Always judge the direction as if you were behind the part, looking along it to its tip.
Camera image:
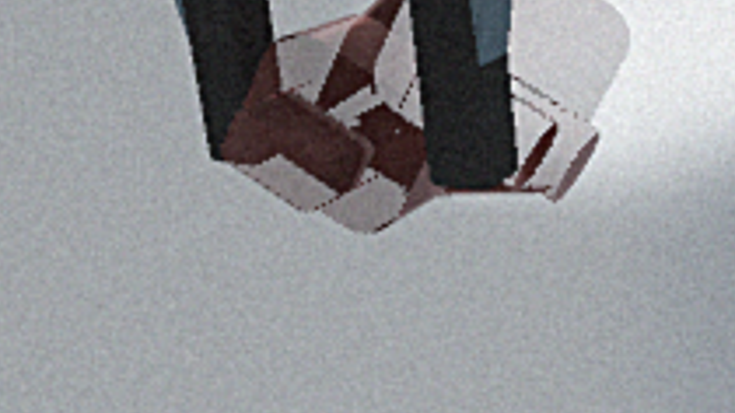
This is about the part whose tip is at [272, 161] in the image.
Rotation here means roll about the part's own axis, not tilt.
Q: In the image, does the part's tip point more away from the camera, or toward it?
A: Toward

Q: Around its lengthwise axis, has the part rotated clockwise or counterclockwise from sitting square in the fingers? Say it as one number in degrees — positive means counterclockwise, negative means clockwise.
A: 30
